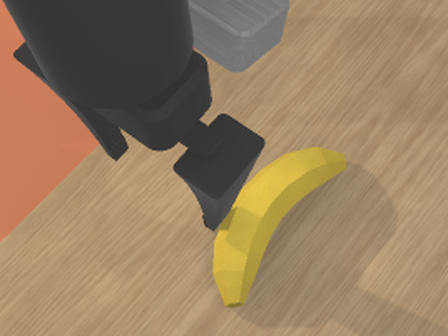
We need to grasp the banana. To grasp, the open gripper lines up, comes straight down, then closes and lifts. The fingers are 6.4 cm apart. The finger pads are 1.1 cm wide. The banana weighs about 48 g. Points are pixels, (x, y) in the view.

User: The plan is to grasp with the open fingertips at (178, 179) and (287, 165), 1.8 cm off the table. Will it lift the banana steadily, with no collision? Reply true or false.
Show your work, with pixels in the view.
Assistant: Way in: a finger hits the banana at (290, 168).
Answer: false
